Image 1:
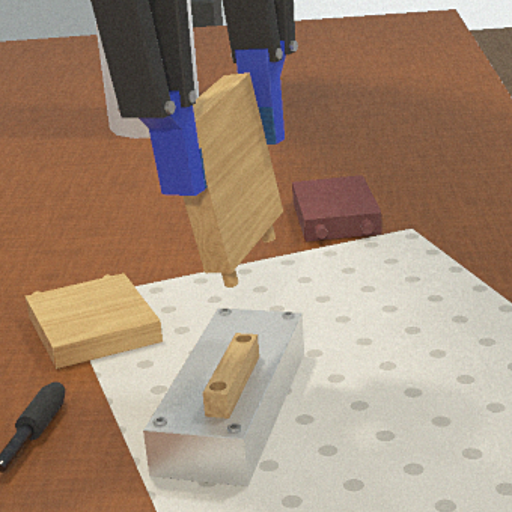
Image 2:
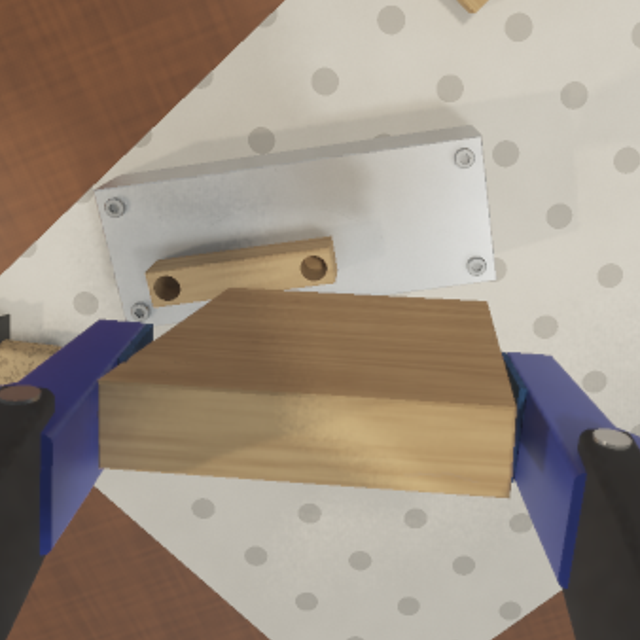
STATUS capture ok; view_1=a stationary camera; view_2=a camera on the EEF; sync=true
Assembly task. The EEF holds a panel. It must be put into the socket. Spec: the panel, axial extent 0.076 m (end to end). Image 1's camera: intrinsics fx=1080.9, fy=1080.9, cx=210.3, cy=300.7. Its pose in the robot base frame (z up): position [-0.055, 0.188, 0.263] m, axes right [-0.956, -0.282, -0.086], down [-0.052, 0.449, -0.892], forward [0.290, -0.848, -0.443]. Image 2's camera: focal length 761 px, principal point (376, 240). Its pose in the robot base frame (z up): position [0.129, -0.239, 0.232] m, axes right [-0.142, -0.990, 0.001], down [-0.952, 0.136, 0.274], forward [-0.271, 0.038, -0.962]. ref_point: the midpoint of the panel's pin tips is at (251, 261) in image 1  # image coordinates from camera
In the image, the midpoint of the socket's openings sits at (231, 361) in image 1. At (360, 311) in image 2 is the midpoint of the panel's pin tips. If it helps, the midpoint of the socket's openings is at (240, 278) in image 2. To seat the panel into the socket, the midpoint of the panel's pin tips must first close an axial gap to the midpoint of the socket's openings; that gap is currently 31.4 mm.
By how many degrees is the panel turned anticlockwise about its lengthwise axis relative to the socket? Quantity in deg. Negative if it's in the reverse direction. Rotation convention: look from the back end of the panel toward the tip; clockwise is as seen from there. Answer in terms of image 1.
-10
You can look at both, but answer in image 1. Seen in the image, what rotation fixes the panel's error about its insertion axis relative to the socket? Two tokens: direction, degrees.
anticlockwise 10
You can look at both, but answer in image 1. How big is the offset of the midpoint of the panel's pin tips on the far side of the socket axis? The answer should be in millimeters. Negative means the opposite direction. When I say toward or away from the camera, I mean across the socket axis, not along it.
31.4
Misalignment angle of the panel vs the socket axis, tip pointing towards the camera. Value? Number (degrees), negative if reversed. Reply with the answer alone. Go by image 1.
-1
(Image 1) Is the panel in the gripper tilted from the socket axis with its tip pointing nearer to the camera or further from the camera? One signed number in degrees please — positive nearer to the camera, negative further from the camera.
-1
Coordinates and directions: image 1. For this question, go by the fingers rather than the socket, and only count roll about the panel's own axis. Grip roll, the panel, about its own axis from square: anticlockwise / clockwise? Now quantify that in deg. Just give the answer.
Anticlockwise, 3°
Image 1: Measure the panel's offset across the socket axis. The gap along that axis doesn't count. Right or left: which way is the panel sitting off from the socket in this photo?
right
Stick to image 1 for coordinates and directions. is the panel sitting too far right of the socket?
yes
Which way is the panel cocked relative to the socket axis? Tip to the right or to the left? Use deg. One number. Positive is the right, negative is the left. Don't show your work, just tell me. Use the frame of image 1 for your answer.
10
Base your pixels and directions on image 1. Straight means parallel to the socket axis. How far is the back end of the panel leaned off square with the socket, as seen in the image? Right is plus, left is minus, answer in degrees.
-10°
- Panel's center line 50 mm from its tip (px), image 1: (223, 156)
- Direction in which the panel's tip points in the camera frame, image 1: [0.25, 0.86, 0.45]
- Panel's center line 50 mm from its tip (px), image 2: (328, 379)
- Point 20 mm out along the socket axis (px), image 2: (226, 304)
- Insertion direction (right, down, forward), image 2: [0.00, -0.27, 0.96]
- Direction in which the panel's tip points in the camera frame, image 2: [0.09, -0.13, 0.99]
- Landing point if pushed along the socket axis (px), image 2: (363, 269)
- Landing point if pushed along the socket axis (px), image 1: (256, 324)
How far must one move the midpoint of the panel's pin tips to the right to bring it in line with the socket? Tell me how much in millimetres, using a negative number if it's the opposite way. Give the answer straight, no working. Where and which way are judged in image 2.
-31.3
